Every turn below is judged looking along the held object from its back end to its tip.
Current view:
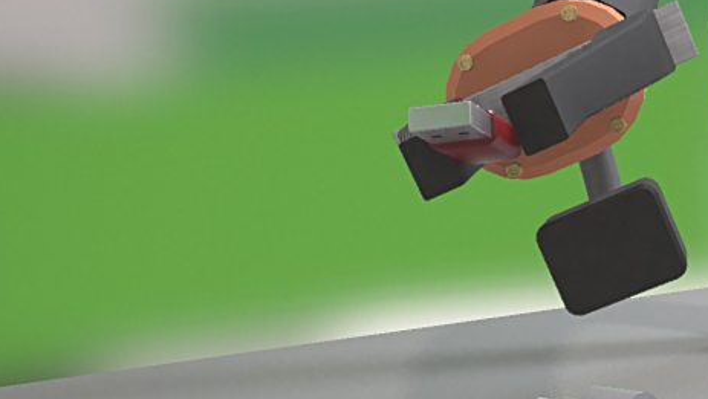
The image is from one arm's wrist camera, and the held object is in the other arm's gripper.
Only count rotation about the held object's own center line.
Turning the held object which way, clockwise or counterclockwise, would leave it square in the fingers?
Clockwise
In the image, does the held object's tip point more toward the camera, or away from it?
Toward
